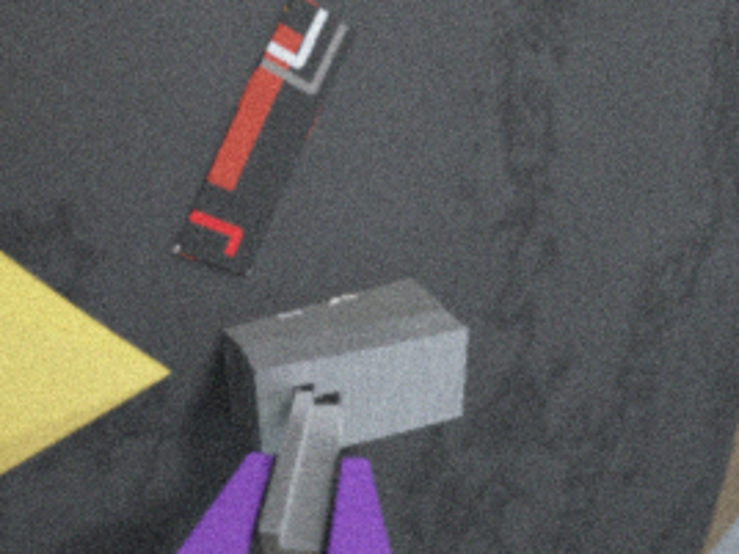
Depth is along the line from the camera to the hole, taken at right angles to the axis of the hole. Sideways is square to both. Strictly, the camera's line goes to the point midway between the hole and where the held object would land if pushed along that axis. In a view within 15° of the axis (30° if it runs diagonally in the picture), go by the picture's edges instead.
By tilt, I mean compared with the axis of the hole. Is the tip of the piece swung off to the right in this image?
Yes.
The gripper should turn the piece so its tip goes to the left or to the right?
So the tip goes to the left.
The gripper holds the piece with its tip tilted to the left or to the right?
The tip is tilted to the right.
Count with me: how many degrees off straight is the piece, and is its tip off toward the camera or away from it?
12 degrees, away from the camera.
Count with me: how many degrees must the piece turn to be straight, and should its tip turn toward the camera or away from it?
12 degrees, toward the camera.
